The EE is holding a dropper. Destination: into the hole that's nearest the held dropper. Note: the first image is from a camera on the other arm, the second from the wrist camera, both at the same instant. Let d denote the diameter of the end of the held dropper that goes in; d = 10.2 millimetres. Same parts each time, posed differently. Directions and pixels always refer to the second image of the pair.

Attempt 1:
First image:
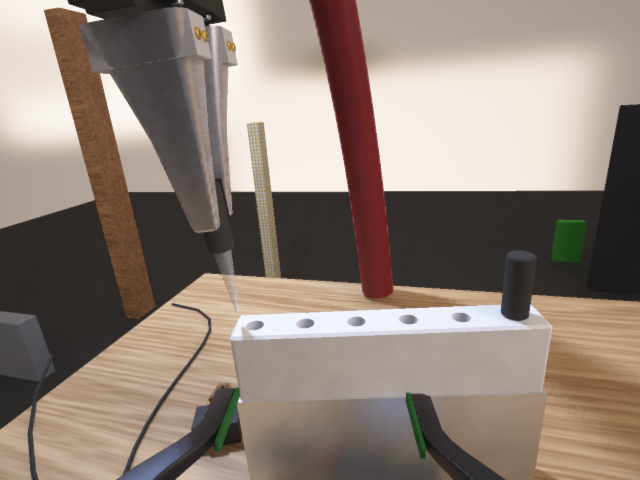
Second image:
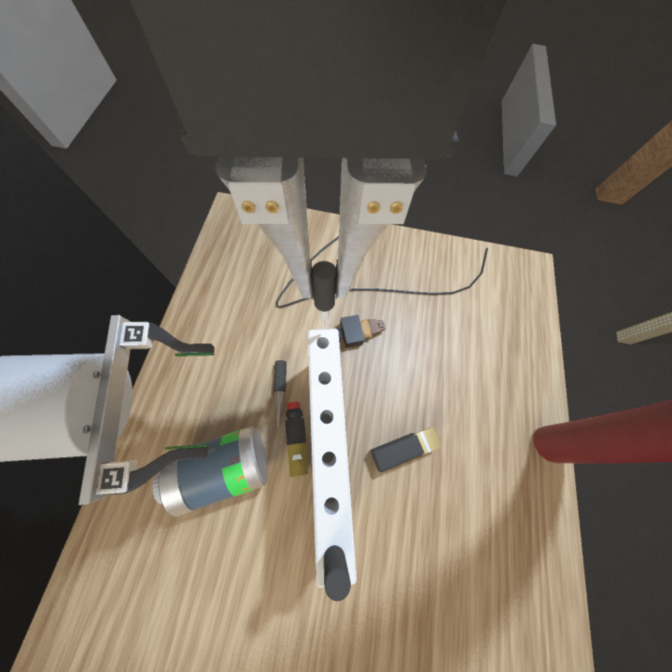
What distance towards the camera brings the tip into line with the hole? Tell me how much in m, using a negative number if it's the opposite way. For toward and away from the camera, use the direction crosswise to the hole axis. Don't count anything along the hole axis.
0.0102
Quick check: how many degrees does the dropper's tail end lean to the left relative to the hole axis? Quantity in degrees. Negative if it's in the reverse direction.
1
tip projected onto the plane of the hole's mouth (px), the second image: [324, 331]

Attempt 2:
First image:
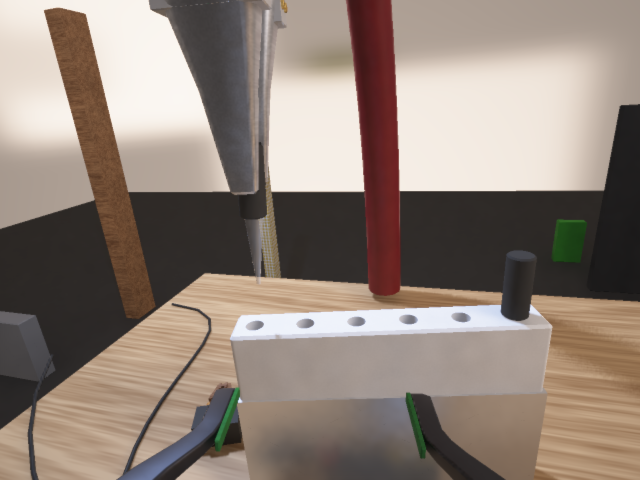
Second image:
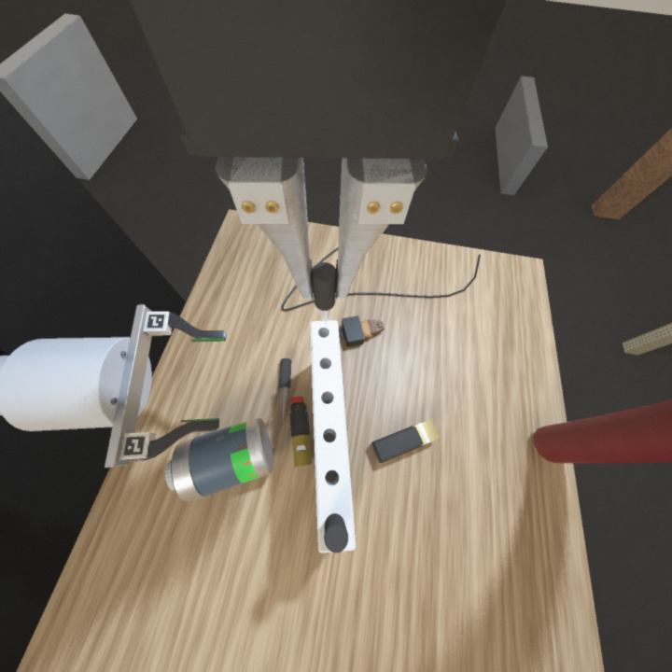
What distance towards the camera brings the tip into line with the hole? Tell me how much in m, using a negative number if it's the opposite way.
-0.0053
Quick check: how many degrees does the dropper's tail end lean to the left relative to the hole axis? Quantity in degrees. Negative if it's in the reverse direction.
0
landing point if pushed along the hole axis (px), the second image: [325, 337]

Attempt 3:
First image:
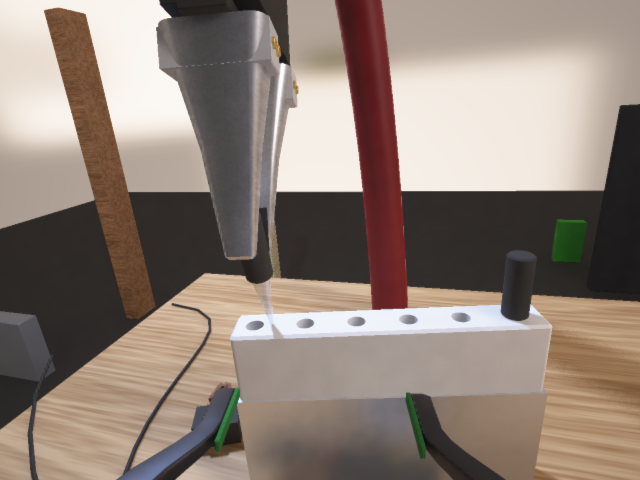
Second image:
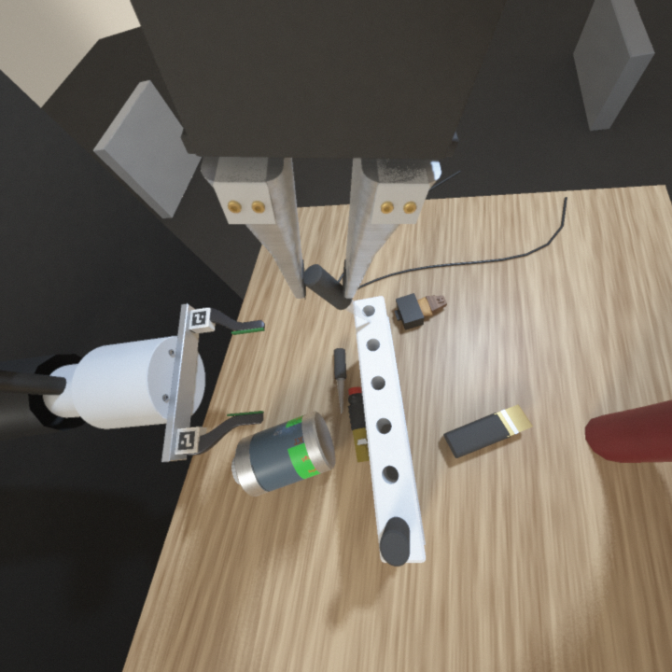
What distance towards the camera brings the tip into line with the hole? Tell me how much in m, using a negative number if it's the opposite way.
-0.0105
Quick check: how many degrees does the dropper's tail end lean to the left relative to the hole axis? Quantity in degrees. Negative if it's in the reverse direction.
19
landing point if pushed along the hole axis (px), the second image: [370, 322]
